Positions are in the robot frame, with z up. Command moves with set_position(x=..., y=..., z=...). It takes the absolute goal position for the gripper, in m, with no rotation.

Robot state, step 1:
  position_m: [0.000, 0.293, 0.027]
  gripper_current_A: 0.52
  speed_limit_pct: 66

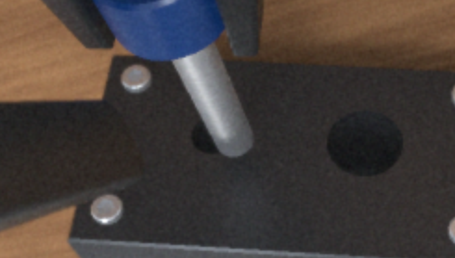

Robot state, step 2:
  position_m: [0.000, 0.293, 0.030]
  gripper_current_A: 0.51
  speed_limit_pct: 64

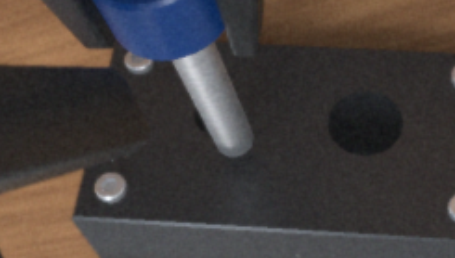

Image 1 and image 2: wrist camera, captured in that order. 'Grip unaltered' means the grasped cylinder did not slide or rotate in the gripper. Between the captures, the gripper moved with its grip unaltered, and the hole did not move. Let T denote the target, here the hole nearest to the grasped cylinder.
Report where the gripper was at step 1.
[0.000, 0.293, 0.027]
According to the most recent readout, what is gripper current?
0.51 A
